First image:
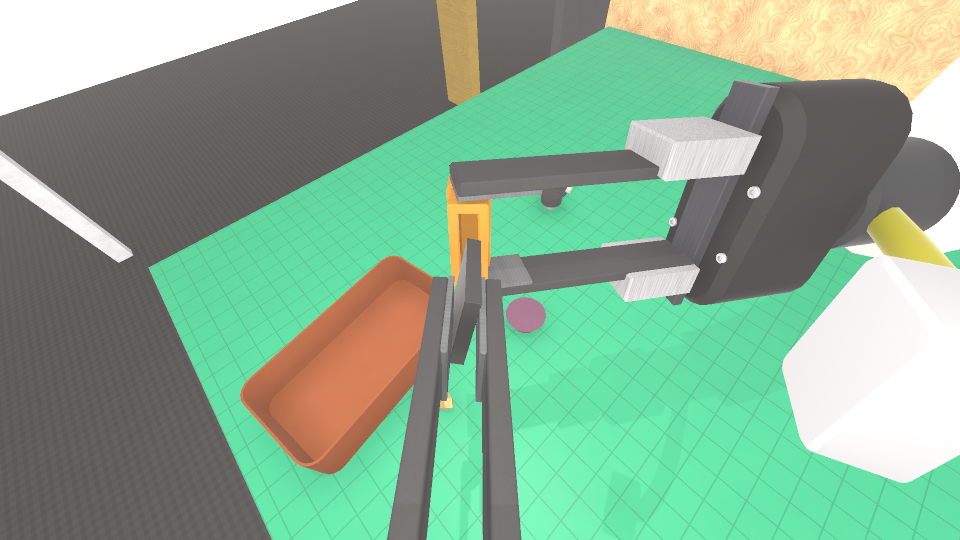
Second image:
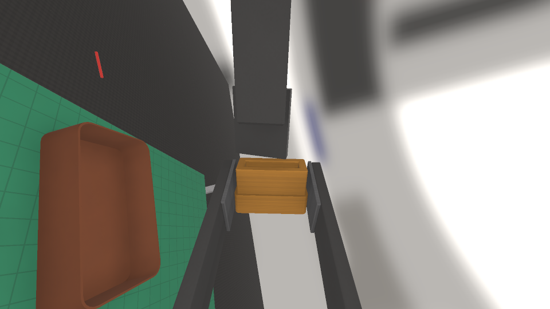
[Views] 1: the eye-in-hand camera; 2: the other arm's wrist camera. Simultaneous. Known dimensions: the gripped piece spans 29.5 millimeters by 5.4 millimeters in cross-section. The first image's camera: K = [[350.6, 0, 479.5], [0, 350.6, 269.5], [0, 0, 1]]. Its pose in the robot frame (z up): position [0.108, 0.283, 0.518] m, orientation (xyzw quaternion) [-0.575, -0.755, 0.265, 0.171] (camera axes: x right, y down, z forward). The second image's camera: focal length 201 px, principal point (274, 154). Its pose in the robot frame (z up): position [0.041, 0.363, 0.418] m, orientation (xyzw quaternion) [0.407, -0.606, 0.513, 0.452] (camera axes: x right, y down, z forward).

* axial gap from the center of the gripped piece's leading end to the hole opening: 6 mm

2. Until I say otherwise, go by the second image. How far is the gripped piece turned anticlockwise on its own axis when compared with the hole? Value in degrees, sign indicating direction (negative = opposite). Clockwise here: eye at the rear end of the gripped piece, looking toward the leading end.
-13

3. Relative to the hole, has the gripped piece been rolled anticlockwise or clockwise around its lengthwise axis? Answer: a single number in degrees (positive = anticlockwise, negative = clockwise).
-13
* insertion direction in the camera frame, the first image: [0.00, -0.60, 0.80]
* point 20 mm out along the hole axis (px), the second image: (272, 131)
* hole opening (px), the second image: (272, 163)
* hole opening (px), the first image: (468, 249)

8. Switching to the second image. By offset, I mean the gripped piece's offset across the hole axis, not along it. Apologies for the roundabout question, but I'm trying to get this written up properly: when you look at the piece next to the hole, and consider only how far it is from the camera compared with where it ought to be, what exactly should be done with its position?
Move it closer to the camera

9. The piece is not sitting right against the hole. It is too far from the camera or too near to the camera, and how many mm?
Too far from the camera, by 1 mm.
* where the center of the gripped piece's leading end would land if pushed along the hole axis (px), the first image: (467, 261)

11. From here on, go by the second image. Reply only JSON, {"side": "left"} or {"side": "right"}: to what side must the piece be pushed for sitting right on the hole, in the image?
{"side": "right"}
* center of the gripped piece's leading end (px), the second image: (261, 154)

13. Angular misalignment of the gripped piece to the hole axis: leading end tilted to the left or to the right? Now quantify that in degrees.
0°
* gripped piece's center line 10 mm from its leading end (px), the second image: (261, 138)
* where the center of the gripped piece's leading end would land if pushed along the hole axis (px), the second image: (261, 162)

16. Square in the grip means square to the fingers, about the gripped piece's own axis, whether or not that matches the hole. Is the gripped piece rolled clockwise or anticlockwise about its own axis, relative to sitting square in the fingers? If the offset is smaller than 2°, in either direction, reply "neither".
clockwise
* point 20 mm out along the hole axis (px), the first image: (467, 278)
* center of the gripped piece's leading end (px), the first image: (466, 268)

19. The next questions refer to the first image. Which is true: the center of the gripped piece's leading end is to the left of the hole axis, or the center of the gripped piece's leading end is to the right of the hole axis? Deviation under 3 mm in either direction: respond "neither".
neither

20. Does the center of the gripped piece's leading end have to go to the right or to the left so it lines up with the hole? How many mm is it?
1 mm right
